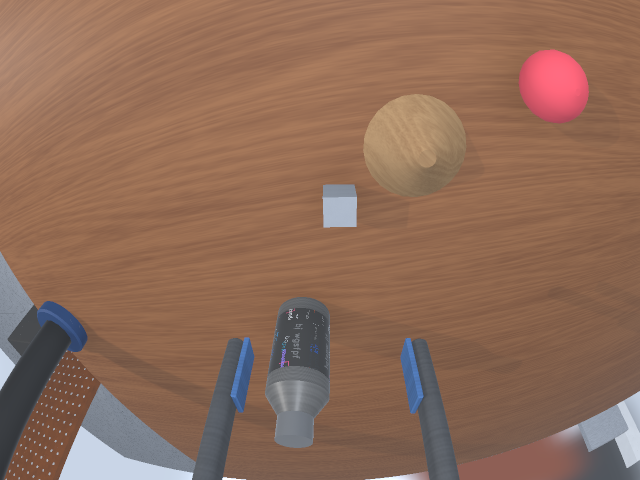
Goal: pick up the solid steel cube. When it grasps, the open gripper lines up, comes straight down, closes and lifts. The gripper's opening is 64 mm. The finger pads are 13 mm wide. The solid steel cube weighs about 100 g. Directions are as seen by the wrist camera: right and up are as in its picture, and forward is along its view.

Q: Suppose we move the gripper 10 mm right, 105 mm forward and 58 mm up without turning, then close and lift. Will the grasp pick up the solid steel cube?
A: Yes.
